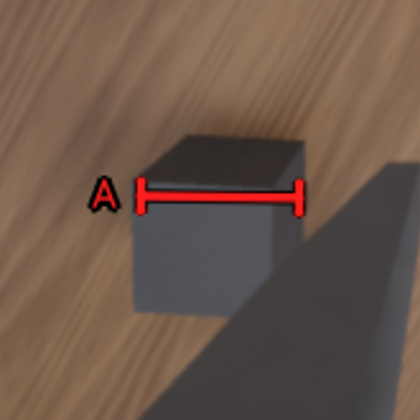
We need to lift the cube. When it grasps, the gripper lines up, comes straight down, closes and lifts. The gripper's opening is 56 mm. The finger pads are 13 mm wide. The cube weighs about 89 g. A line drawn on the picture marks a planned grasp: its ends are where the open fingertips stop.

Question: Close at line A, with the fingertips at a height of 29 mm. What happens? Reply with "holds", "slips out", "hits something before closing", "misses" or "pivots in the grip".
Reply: holds
